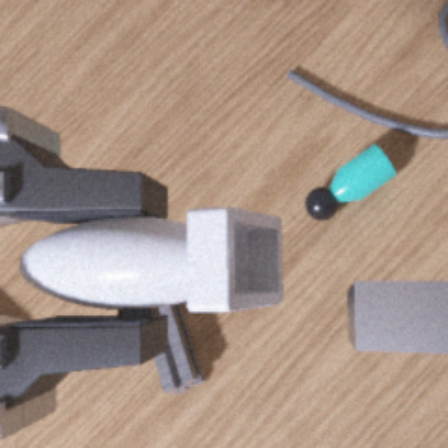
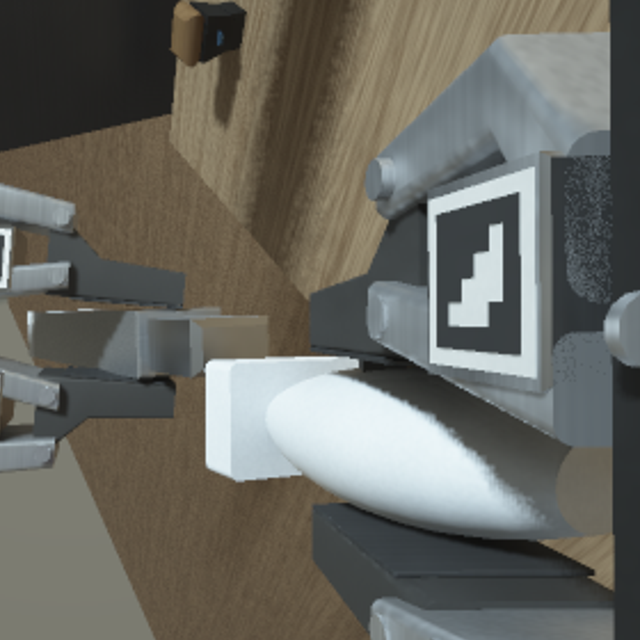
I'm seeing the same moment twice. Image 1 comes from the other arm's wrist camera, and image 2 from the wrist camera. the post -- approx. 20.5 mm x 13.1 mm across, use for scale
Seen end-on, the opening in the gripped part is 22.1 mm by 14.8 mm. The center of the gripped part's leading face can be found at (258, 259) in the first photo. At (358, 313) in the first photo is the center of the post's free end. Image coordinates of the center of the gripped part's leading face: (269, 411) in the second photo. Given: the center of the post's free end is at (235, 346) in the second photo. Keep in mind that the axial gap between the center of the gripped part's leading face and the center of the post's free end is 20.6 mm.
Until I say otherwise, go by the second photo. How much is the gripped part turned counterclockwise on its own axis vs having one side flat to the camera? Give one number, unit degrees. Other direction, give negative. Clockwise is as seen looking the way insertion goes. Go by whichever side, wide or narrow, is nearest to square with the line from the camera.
14
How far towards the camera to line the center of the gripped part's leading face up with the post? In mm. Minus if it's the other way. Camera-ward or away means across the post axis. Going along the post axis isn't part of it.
-3
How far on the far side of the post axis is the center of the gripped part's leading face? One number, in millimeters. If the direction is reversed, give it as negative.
-3
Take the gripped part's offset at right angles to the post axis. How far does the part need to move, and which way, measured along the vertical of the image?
12 mm toward the top
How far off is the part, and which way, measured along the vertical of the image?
12 mm toward the bottom
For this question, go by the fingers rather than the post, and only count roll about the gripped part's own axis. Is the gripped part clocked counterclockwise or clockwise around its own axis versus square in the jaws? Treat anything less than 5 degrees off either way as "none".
none
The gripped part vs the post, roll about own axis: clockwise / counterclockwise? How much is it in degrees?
clockwise, 1 degree
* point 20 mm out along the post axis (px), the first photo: (271, 311)
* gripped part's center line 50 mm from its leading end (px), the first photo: (77, 264)
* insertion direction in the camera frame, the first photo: [0.92, -0.05, -0.39]
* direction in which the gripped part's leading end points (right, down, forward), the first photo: [0.92, -0.05, -0.39]
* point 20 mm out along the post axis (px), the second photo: (290, 350)
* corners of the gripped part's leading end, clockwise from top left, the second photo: (204, 360), (329, 355), (330, 459), (205, 471)
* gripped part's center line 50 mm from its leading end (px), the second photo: (500, 462)
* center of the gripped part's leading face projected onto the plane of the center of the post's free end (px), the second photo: (214, 399)
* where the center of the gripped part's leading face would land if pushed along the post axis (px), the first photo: (350, 257)
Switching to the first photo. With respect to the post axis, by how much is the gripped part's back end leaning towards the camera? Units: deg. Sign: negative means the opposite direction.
0
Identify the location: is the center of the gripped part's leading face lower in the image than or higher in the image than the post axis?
higher
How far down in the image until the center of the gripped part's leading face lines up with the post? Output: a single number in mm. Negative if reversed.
11
